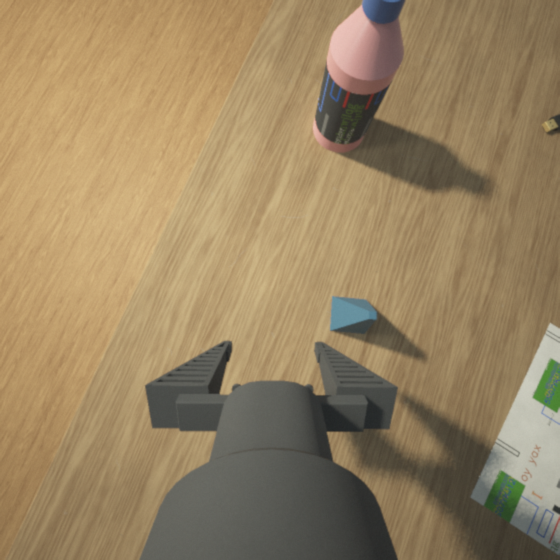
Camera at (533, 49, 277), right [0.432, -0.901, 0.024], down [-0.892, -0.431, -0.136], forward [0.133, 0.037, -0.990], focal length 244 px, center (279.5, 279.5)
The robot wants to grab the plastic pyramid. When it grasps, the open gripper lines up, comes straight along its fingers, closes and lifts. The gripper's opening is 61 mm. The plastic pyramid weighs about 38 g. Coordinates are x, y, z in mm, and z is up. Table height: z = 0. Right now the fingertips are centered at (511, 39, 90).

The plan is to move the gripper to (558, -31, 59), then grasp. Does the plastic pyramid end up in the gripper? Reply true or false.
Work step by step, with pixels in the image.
Open fingertips: (333, 326) and (402, 327)
Their height above the table: 59 mm
Way in: clear.
Between the pads: nothing. They close 2 mm to the side of it.
Answer: false

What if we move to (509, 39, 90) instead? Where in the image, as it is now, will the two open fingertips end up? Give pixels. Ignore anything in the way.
(230, 348) and (313, 349)

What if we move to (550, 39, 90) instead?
(256, 297) and (335, 298)

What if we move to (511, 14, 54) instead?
(264, 352) and (332, 353)

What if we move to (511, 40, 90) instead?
(230, 344) and (312, 345)

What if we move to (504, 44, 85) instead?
(223, 350) and (303, 350)

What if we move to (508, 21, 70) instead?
(254, 355) and (328, 356)
